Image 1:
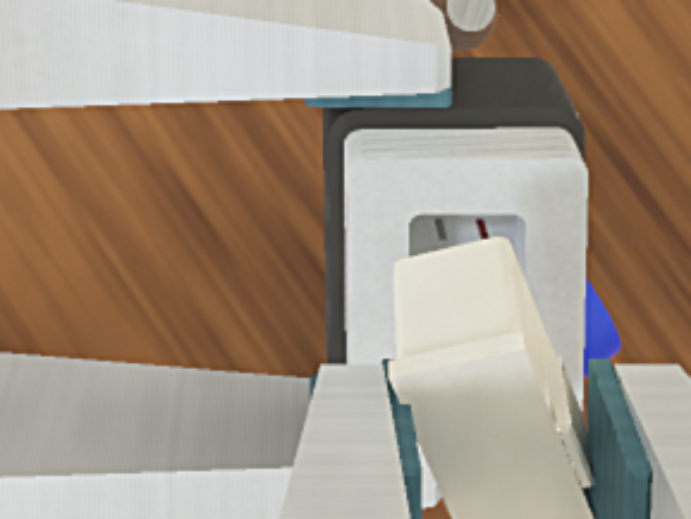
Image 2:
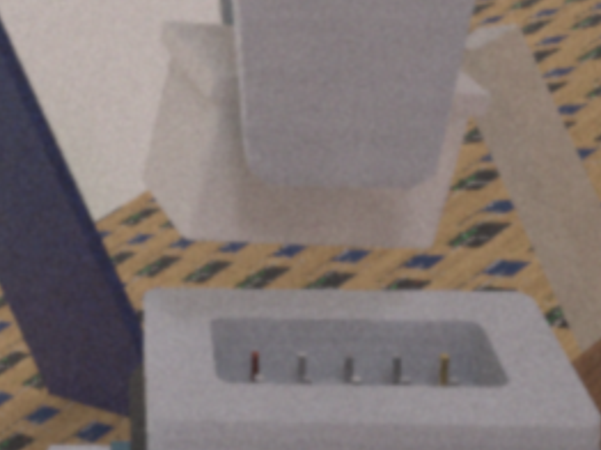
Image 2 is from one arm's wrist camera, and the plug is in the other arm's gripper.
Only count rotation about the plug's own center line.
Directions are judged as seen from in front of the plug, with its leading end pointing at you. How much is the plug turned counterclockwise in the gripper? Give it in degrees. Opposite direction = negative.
-20
